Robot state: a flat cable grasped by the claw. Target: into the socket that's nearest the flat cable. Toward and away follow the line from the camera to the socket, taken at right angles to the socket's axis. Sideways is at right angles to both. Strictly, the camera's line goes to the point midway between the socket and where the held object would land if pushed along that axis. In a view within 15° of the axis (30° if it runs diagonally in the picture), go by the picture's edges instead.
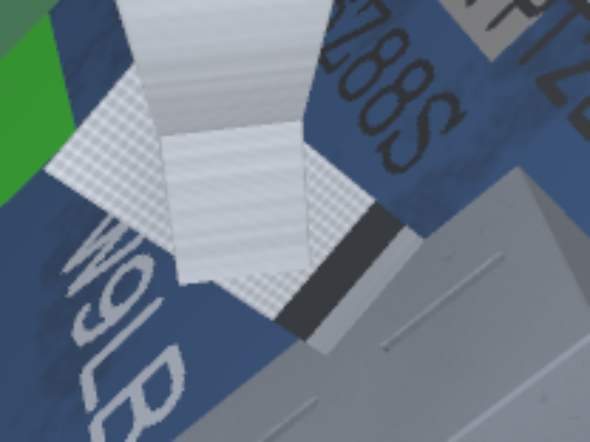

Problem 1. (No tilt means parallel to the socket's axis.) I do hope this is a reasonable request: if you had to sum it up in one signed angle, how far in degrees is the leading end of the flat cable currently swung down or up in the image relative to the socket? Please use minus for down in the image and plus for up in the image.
+2°

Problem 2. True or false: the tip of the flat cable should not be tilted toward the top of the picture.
True

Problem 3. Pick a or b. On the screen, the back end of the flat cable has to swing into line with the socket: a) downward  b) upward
b

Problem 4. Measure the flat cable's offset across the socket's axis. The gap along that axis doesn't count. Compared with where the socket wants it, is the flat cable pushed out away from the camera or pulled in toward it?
Pushed out

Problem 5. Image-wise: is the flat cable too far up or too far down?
Too far down

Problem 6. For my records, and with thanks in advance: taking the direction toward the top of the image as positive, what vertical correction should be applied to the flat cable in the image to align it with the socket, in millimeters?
+4.7 mm

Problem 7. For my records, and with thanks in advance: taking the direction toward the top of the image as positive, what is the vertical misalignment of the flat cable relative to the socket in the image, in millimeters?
-4.7 mm

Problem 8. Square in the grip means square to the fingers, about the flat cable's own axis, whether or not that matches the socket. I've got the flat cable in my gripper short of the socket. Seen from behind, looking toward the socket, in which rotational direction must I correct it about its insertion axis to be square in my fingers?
Clockwise

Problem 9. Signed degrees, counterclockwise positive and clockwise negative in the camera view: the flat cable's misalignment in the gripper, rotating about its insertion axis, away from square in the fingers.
17°

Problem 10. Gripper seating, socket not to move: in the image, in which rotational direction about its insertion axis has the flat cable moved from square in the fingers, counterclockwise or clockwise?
Counterclockwise

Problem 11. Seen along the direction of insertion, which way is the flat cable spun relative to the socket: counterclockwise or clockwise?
It's spun counterclockwise.

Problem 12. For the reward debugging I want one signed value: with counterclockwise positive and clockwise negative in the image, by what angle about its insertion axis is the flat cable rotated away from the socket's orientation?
17°

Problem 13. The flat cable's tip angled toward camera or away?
away

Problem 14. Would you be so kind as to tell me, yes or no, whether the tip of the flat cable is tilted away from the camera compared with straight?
Yes

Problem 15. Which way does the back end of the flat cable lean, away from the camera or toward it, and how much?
Toward the camera, 10 degrees.
